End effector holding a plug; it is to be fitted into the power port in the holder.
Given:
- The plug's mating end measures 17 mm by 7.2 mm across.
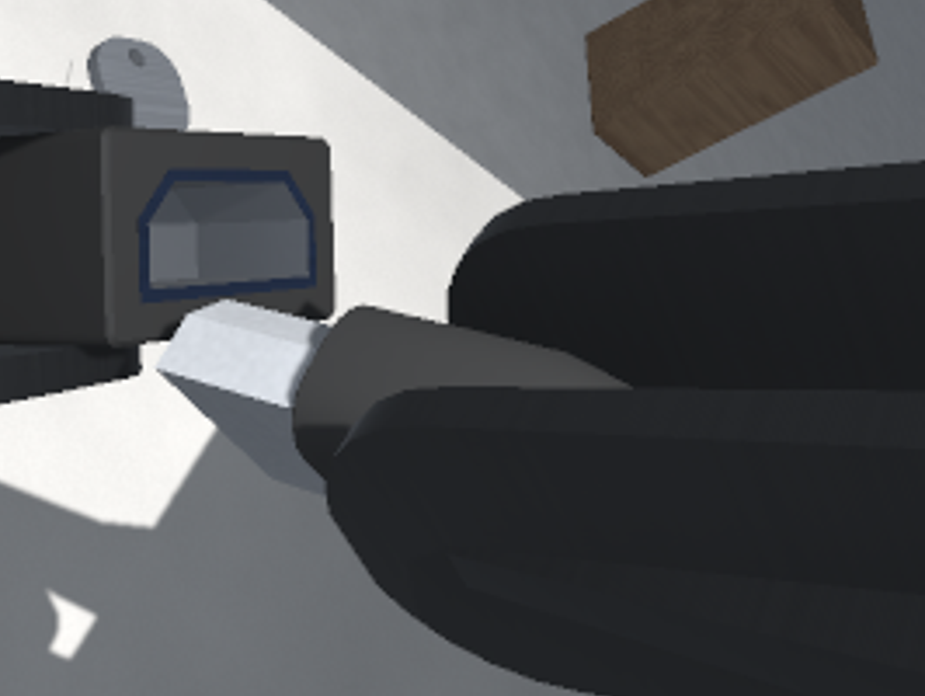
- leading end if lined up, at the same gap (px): [256, 231]
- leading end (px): [239, 383]
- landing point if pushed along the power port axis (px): [215, 382]
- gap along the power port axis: 2.3 mm

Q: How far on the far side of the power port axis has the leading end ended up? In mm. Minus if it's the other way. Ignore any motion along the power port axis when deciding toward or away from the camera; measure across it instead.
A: -1.6

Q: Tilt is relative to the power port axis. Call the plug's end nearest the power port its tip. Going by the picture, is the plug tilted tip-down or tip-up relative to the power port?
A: tip-up
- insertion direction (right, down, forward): [-0.87, 0.05, 0.50]

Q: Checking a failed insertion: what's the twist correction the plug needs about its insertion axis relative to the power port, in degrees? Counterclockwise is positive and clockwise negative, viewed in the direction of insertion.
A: 37°

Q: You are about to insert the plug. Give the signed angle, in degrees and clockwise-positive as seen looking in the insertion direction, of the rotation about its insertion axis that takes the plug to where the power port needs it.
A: -37°
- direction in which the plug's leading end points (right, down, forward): [-0.86, -0.15, 0.49]
